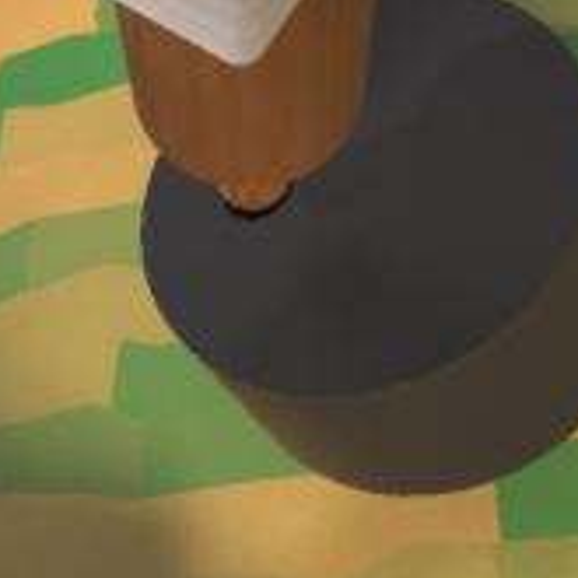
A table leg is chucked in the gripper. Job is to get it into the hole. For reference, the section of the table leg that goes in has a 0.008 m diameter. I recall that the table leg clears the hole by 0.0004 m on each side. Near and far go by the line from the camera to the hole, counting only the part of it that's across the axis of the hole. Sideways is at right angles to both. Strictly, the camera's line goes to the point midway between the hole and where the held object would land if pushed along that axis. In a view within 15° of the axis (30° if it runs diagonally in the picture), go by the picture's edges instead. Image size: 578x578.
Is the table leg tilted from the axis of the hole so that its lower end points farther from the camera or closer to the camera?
farther
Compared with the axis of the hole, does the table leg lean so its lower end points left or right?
left
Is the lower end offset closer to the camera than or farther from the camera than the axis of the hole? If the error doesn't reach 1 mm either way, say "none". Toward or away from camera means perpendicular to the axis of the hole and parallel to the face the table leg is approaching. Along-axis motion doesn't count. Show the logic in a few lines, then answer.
Lower end at [252, 175], hole at [258, 186]
Gap along the axis ≈ 9.3 mm
Pushed straight in, it lands at [286, 221]
Its miss has a component of 44.5 px closer to the camera
Scale that way ≈ 6.99 px/mm
Offset = 44.5 / 6.99 = 6.4 mm
So: closer
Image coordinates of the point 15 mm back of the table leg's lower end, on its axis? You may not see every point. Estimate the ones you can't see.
[250, 116]
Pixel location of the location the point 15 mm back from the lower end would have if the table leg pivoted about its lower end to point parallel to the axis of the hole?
[191, 91]
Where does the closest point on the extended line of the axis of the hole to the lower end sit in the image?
[224, 139]
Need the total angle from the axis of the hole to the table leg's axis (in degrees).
26
